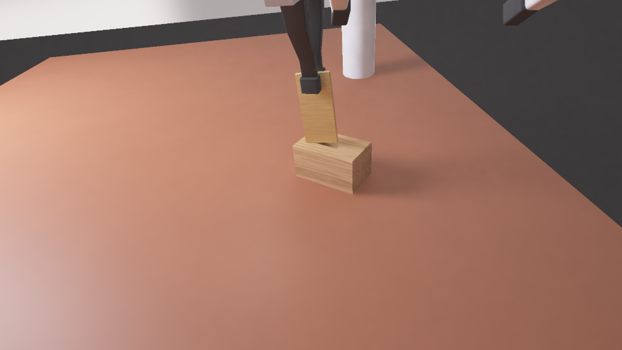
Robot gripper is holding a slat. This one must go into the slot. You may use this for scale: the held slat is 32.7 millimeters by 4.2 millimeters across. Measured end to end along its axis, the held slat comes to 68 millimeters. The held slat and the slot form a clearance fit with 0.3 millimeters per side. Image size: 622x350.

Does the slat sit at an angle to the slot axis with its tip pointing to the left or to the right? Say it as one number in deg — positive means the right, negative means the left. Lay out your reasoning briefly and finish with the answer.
Tip at [321, 141]
30 mm back along its center line: [317, 113]
If it were straight, that would be at [320, 114]
The difference has a component of 2.1 px to the left
At about 1.05 px/mm, that's 2.1 / 1.05 = 2.0 mm
Its back end leans asin(2.0 / 30) = 4° that way, so its tip points to the right
Answer: 4

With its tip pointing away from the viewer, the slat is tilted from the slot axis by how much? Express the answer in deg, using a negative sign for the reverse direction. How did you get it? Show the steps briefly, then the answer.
Tip at [321, 141]
30 mm back along its center line: [317, 113]
If it were straight, that would be at [320, 114]
The difference has a component of 1.5 px away from the viewer
At about 0.46 px/mm, that's 1.5 / 0.46 = 3.3 mm
Its back end leans asin(3.3 / 30) = 6° that way, so its tip points toward the viewer
Answer: -6

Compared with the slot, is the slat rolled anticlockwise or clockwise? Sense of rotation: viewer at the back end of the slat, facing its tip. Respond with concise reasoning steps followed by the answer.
Across its tip, its midline runs from [306, 141] to [337, 141]
Matched to the slot, that would run from [308, 139] to [335, 143]
So it's rolled about 15° anticlockwise
Answer: Anticlockwise
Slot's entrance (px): [323, 143]
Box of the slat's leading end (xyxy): [305, 140, 338, 142]
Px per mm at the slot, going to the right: 1.0
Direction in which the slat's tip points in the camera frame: [0.14, 0.87, 0.48]
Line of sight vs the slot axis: 60°
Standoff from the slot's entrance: 1.9 mm
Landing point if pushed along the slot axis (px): [322, 143]
